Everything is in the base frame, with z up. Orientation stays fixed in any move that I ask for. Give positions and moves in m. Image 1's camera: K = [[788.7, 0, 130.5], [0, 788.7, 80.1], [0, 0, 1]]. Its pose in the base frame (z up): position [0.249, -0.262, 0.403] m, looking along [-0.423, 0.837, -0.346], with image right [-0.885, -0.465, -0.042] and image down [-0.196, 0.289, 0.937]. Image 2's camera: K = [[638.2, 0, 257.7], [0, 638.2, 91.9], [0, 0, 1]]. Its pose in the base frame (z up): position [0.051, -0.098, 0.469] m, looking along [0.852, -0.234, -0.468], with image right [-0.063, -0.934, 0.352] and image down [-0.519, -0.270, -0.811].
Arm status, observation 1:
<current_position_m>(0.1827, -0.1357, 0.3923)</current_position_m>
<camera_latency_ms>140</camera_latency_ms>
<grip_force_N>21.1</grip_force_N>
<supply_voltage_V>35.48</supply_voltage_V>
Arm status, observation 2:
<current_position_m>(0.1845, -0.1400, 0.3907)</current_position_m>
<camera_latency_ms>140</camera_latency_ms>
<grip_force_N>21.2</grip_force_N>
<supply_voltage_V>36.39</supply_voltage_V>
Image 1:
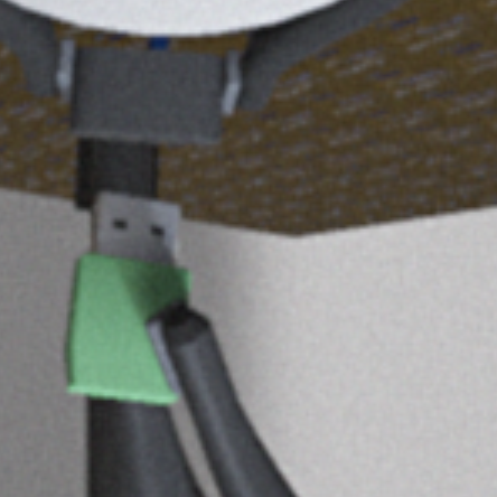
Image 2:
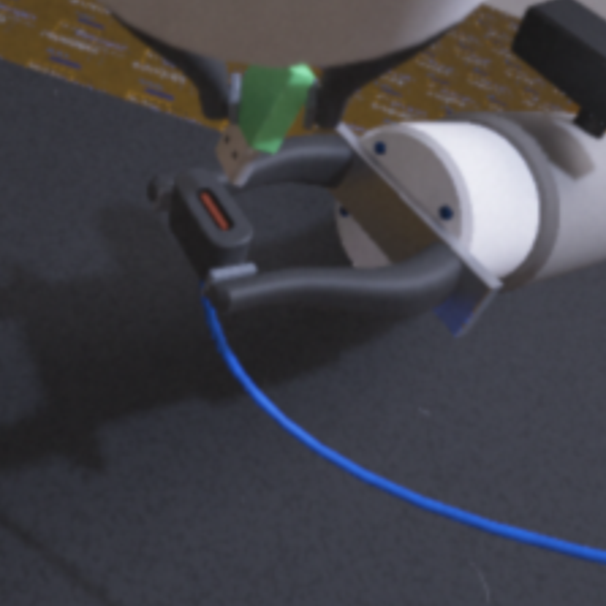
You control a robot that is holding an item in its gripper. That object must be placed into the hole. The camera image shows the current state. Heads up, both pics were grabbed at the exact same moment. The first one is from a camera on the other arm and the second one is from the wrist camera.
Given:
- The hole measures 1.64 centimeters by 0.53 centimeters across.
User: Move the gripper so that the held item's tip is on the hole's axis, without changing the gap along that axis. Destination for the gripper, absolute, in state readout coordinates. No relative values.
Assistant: (0.1814, -0.1382, 0.3902)
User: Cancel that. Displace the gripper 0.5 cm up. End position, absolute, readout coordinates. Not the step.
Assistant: (0.1845, -0.1400, 0.3957)
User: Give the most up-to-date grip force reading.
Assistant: 21.2 N
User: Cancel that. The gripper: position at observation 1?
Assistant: (0.1827, -0.1357, 0.3923)
